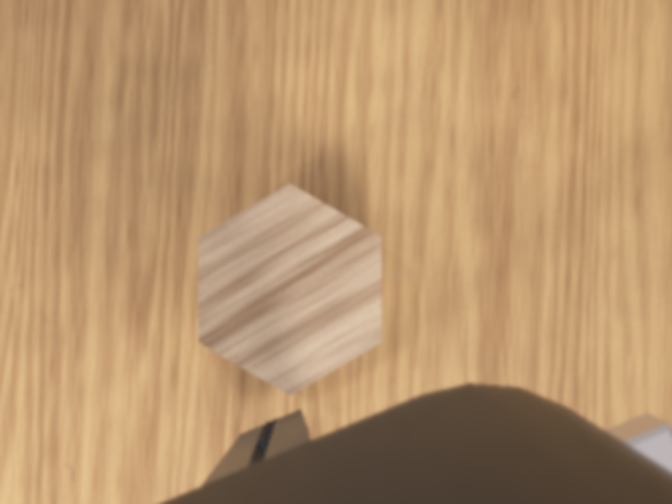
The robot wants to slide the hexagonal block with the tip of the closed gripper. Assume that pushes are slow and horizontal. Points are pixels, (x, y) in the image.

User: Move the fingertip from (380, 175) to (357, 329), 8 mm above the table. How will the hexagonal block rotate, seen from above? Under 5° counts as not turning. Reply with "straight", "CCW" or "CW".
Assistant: CW
